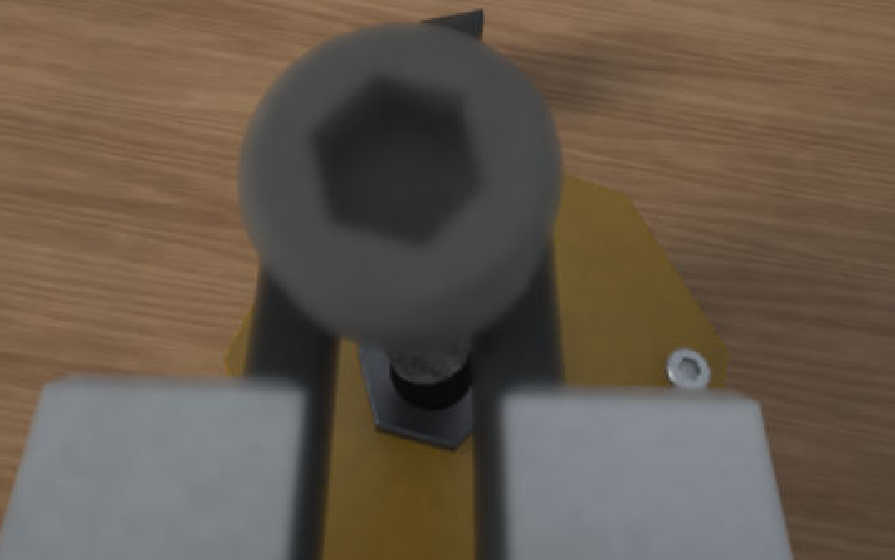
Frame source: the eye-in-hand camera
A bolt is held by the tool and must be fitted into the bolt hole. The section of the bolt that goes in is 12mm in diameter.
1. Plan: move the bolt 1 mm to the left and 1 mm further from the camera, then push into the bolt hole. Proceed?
No. That move goes the wrong way. Swing the bolt's top 11° further from the camera, pivoting on its tip. Shift the bolt 1 mm to the right and 1 mm further from the camera. Then guide it straight in.
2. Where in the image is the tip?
(426, 338)
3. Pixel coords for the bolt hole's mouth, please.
(432, 365)
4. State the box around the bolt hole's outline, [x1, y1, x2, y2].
[389, 323, 475, 410]
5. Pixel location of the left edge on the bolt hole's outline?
(389, 360)
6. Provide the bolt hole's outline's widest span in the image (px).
88
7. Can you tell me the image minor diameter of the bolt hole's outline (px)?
86
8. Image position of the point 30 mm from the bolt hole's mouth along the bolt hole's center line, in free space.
(441, 289)
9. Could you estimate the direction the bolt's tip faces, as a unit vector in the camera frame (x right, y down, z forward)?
[0.02, 0.43, 0.90]
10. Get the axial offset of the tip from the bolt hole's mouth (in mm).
15
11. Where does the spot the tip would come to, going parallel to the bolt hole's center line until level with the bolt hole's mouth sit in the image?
(423, 371)
